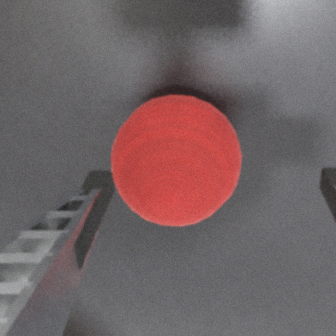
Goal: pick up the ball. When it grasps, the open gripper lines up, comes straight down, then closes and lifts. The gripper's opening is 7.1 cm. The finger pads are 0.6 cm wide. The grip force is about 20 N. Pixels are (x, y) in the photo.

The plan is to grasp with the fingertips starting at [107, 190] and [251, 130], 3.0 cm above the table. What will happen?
It's held firmly, and lifts cleanly.
